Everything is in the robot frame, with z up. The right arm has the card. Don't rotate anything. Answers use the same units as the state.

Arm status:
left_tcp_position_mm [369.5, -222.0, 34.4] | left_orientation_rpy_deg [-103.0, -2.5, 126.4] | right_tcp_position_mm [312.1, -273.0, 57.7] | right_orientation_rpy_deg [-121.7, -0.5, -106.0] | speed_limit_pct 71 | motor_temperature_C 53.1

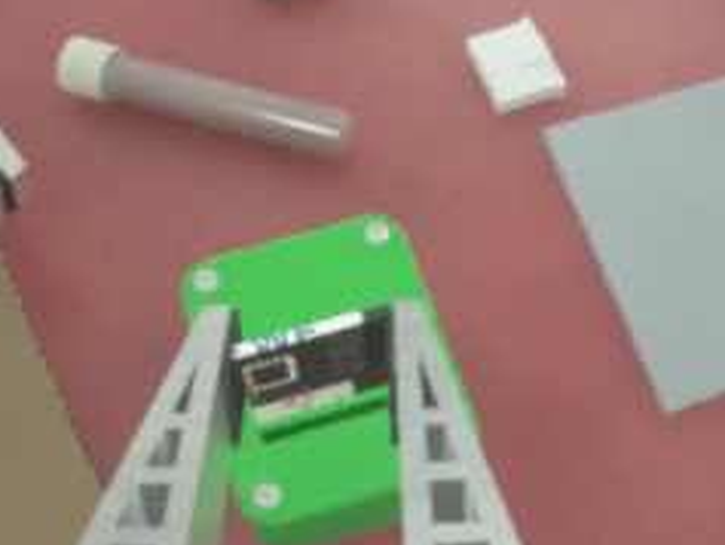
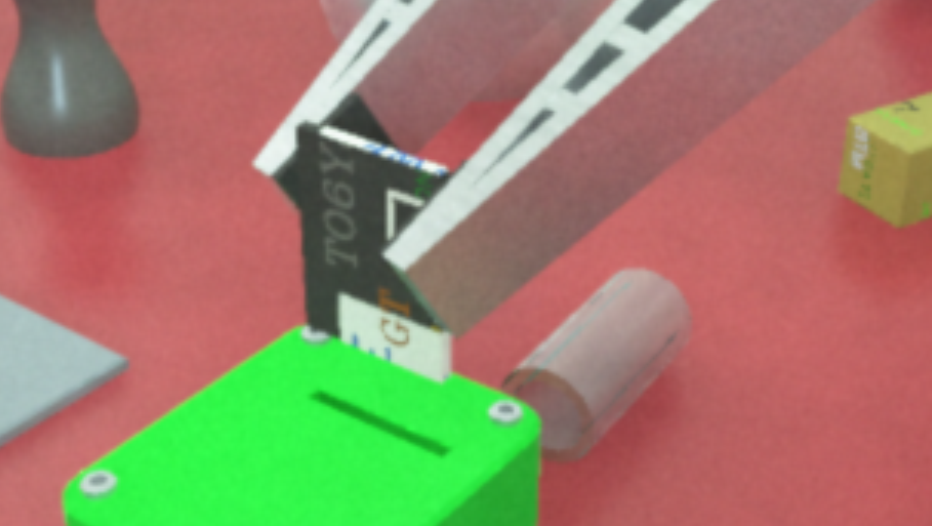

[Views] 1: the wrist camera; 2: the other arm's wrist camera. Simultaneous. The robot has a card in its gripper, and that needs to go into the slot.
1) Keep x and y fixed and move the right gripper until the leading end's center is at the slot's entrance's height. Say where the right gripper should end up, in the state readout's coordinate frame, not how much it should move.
[312.1, -273.0, 45.7]

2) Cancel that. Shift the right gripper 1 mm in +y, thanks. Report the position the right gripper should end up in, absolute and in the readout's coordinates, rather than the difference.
[312.1, -272.0, 57.7]
